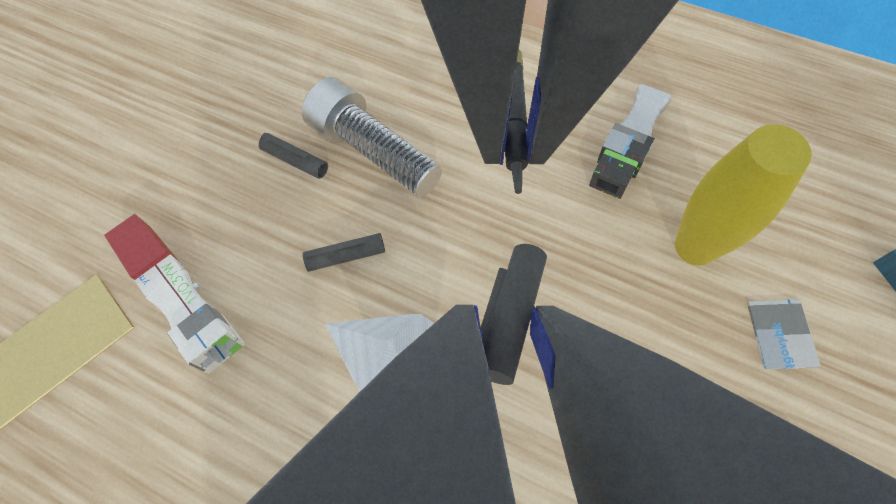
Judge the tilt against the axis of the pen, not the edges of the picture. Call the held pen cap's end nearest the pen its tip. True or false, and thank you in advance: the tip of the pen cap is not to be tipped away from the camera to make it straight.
True
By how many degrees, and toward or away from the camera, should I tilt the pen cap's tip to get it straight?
3 degrees, toward the camera.
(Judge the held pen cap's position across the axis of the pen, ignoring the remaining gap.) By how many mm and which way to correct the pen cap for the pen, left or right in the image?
2 mm left
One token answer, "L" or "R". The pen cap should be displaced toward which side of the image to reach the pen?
L
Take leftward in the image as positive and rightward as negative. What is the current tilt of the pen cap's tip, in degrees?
-17°
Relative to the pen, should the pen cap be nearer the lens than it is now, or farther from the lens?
Nearer
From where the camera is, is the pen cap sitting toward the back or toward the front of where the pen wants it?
back
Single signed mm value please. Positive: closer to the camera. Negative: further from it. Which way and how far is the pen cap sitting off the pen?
-2
